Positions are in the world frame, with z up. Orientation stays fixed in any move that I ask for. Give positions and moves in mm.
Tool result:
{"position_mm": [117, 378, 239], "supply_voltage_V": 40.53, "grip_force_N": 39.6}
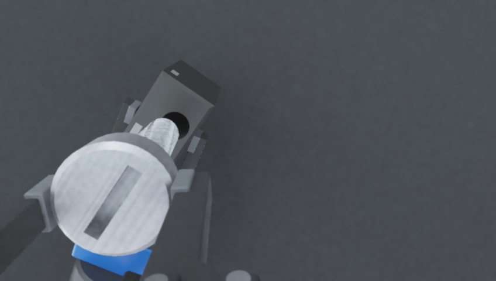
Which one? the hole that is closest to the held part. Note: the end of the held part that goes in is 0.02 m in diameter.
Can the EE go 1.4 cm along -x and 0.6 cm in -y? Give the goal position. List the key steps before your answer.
Now at [117, 378, 239]
Move by [-14, -6, 0]
x: 117 - 14 = 103
y: 378 - 6 = 372
z: 239 + 0 = 239
Answer: [103, 372, 239]
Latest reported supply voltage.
40.53 V
